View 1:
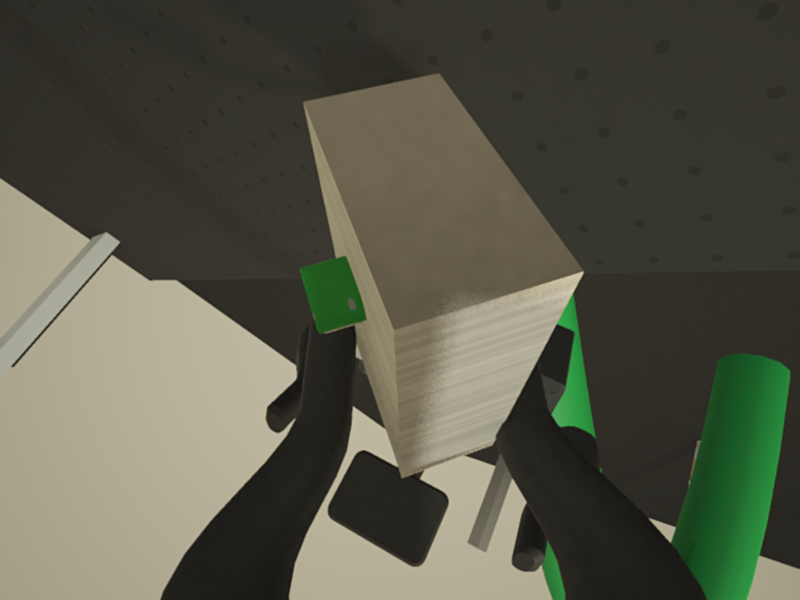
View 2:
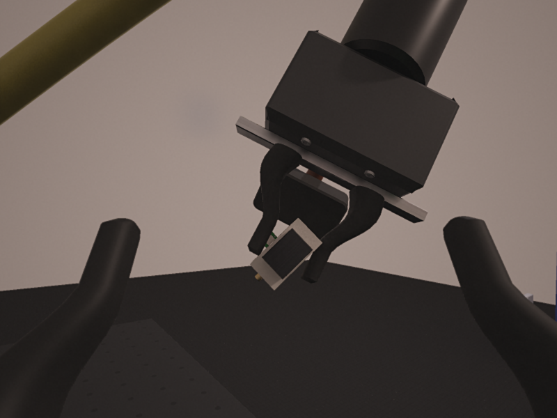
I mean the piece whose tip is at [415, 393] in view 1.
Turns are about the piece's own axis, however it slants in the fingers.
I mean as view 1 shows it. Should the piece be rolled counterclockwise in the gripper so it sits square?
no
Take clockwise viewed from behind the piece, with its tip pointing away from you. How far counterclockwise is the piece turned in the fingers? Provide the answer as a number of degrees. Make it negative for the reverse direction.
18.8
